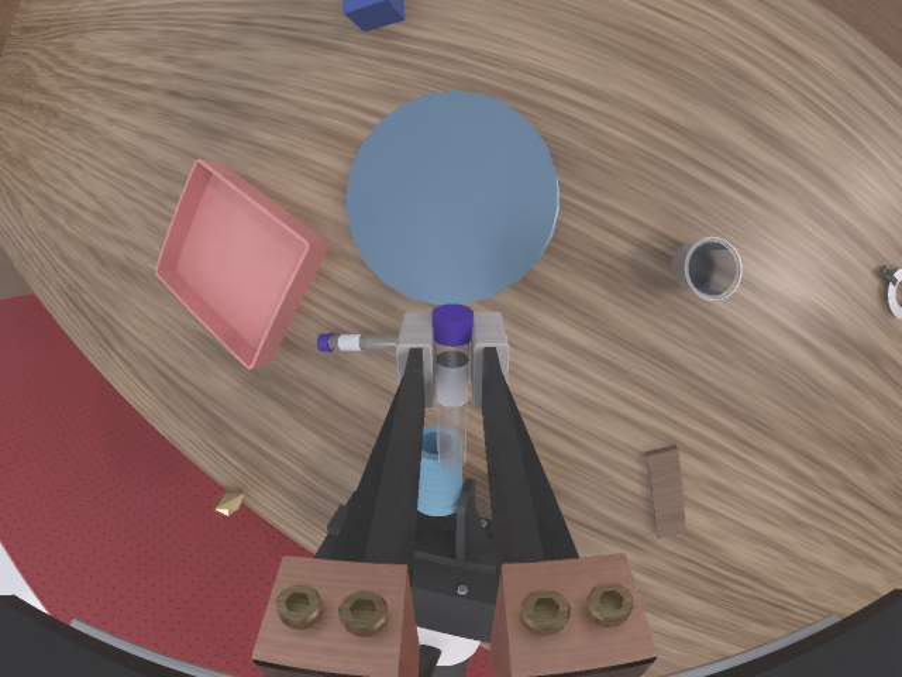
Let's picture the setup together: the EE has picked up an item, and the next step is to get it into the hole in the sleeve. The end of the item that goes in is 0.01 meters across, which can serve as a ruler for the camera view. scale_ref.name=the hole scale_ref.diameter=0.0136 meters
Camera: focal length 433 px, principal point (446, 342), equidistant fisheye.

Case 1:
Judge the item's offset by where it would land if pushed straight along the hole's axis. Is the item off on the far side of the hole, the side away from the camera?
No

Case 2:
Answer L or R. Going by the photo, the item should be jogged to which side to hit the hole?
L

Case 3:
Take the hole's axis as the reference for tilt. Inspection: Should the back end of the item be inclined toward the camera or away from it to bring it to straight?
The back end should be inclined 2° away from the camera.

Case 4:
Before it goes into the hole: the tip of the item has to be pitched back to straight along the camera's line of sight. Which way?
Toward the lens
